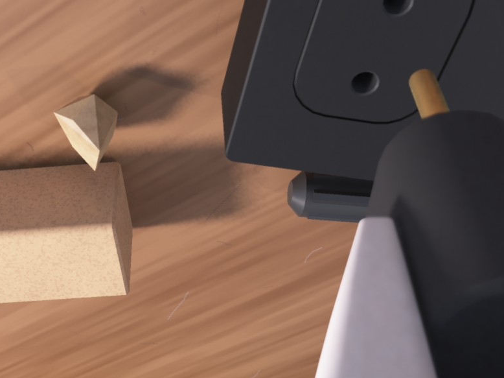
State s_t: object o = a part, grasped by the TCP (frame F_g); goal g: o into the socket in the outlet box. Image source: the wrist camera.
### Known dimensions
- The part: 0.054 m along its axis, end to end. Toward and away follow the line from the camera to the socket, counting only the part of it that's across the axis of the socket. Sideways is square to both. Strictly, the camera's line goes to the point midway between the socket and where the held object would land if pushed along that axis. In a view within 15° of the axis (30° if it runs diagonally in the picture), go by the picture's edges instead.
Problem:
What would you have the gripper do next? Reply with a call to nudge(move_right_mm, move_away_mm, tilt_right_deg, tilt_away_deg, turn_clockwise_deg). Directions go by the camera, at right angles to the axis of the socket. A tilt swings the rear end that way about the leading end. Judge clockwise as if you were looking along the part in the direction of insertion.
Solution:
nudge(-0.3, 0.4, 0, 0, 10)

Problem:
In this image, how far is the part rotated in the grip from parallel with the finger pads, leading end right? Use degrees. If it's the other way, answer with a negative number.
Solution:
0
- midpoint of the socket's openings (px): [380, 44]
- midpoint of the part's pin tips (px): [409, 123]
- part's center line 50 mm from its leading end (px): [486, 345]
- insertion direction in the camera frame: [0.00, -0.71, 0.70]
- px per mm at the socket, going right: 5.1
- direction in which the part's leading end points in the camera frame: [0.00, -0.71, 0.70]
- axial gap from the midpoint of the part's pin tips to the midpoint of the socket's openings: 0.028 m
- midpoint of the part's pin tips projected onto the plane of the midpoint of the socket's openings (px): [381, 42]
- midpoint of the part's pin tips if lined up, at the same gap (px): [408, 125]
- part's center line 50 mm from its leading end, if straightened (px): [486, 345]
